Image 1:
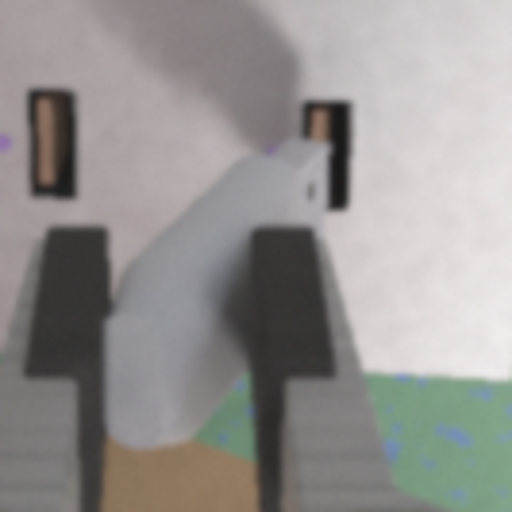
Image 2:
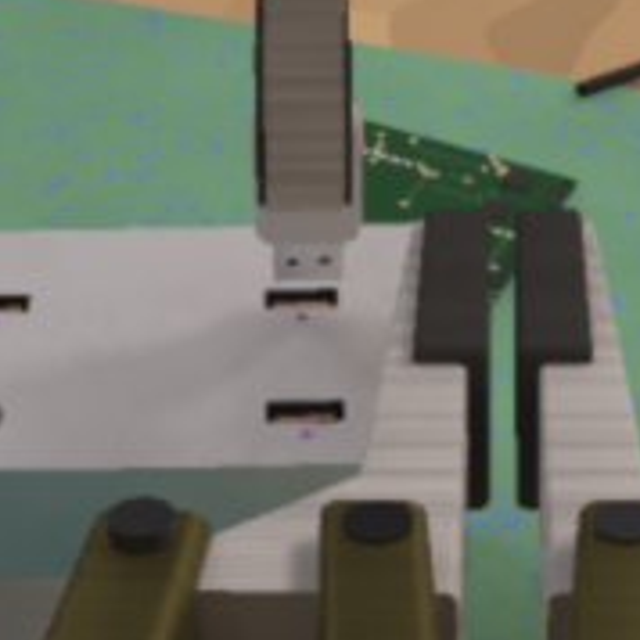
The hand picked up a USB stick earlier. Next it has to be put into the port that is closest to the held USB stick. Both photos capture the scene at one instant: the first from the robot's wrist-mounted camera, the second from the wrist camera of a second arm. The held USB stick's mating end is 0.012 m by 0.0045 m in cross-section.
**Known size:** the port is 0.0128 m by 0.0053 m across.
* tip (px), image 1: (306, 193)
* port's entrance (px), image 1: (326, 156)
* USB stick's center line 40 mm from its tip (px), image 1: (155, 357)
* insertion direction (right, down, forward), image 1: [0.12, -0.40, 0.91]
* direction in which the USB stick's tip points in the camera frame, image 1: [0.38, -0.36, 0.85]
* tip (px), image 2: (308, 270)
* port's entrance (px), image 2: (301, 298)
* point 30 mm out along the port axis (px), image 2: (299, 156)
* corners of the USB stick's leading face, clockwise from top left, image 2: (273, 261), (343, 259), (344, 280), (274, 282)
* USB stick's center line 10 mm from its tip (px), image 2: (308, 235)
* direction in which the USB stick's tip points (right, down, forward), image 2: [-0.07, 0.62, 0.78]
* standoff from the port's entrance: 7 mm
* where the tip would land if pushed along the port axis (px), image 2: (309, 304)
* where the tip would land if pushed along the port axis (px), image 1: (310, 167)
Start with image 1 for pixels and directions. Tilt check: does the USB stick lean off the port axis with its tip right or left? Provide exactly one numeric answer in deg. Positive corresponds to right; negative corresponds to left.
16
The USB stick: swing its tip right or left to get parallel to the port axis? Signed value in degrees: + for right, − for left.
-16
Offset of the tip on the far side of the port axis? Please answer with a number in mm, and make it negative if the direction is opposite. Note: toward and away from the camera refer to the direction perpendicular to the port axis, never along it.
1
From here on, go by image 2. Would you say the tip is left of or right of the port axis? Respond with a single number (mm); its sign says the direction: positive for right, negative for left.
1
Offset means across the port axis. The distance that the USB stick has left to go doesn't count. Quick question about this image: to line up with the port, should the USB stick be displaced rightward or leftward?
It should be displaced leftward.
